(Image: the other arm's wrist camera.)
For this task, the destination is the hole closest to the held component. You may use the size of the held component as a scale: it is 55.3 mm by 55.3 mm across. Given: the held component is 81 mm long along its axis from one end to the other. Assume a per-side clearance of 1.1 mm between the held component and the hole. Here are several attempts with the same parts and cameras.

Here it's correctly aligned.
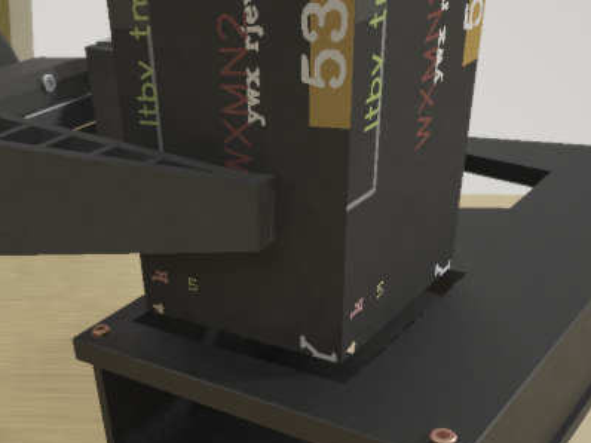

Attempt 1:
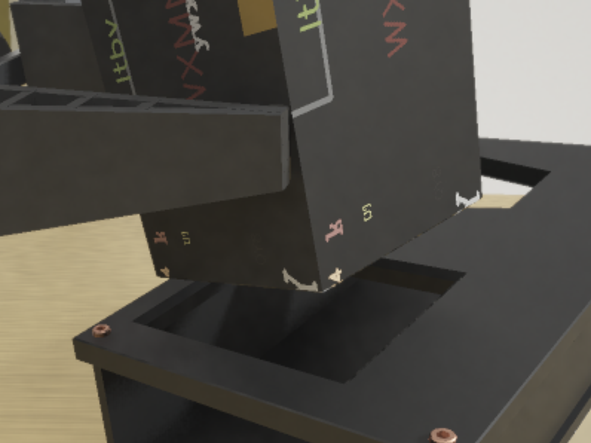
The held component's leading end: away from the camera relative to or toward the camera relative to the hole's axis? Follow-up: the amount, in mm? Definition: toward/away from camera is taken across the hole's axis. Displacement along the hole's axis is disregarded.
1.1 mm toward

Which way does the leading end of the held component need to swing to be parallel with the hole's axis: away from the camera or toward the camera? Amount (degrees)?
6° away

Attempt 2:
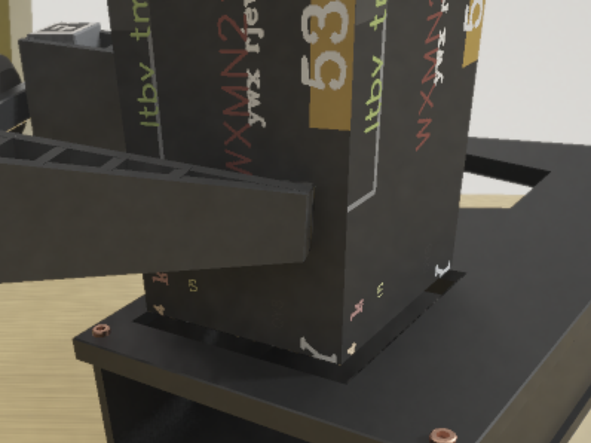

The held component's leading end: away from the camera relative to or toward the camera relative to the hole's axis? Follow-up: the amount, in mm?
0.0 mm

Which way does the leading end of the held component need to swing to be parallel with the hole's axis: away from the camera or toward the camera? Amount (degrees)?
0°

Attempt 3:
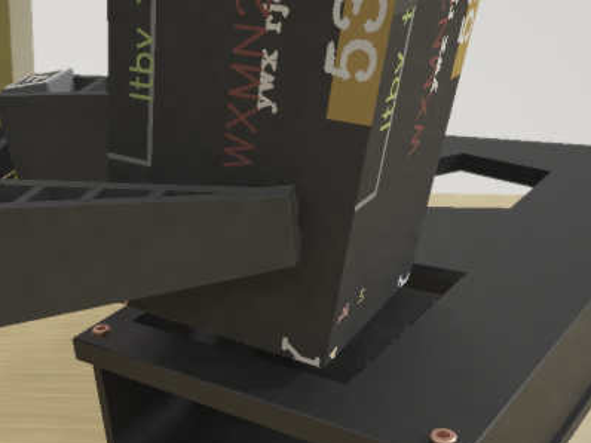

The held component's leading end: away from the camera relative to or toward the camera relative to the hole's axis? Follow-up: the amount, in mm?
6.0 mm toward
